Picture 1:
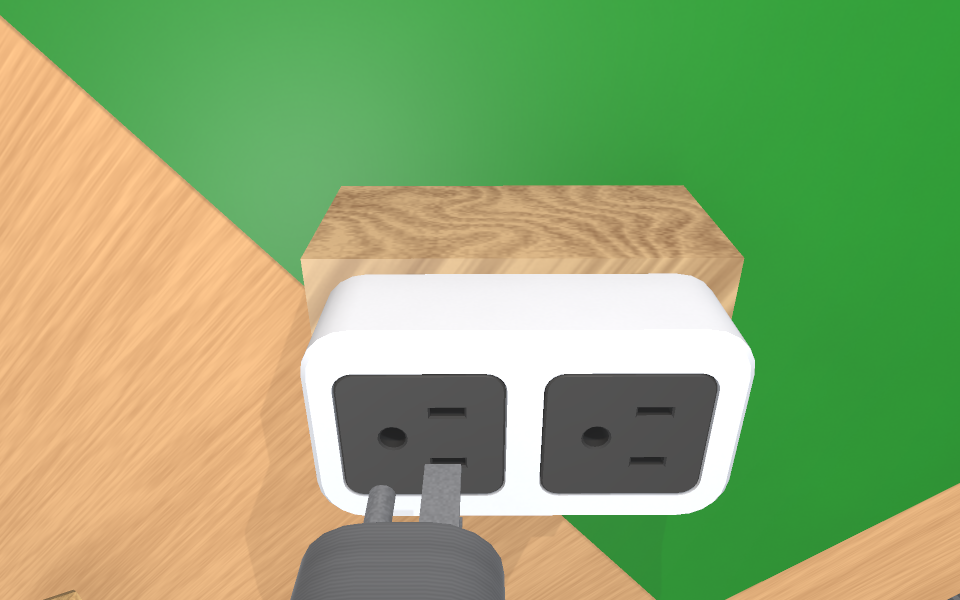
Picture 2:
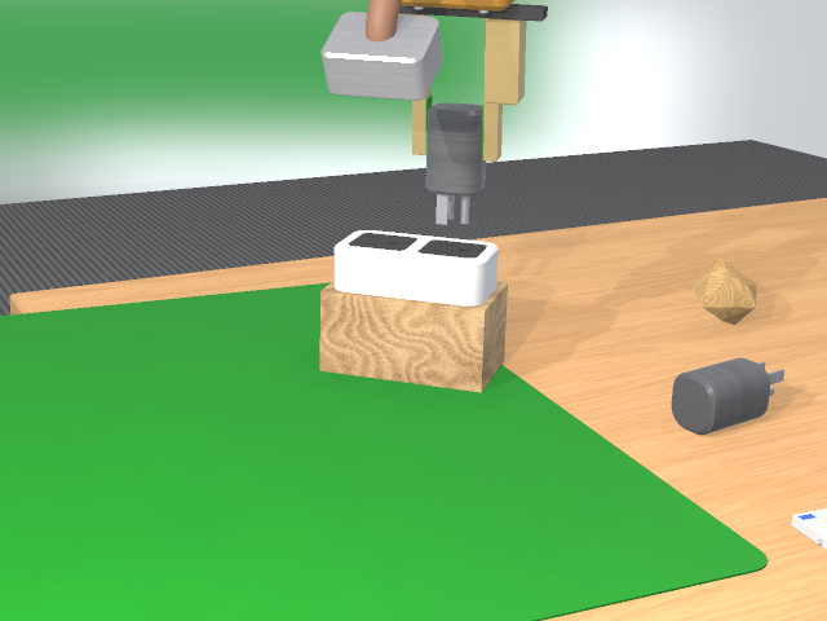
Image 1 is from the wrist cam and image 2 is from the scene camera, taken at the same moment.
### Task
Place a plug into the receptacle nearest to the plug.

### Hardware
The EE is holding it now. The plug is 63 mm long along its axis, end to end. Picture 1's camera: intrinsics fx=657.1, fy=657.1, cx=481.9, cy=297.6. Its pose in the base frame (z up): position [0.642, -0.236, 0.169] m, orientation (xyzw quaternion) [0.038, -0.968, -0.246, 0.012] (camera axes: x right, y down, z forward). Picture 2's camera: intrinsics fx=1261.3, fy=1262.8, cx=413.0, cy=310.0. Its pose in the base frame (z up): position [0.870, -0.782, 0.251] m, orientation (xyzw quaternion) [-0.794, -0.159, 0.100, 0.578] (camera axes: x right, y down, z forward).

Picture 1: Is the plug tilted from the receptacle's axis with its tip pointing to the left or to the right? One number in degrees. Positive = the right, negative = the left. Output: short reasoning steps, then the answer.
Tip at (415, 492)
20 mm back along its center line: (404, 589)
If it were straight, that would be at (404, 589)
The difference has a component of 0.3 px to the left
At about 6.58 px/mm, that's 0.3 / 6.58 = 0.0 mm
Its tail end leans asin(0.0 / 20) = 0° that way
=> 0
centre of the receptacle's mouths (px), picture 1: (422, 438)
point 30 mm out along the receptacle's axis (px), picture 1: (407, 564)
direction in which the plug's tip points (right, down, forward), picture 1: [0.00, -0.47, 0.88]
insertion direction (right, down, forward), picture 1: [-0.01, -0.48, 0.88]
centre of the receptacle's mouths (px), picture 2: (453, 248)
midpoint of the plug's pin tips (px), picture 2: (454, 222)
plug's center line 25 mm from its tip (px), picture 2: (455, 177)
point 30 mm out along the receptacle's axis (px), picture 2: (454, 195)
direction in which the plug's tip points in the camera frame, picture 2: [-0.02, 0.95, 0.31]
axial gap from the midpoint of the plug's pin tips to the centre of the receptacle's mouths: 14.7 mm
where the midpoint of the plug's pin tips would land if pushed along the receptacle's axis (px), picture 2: (453, 248)
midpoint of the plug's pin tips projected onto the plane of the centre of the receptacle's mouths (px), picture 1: (421, 438)
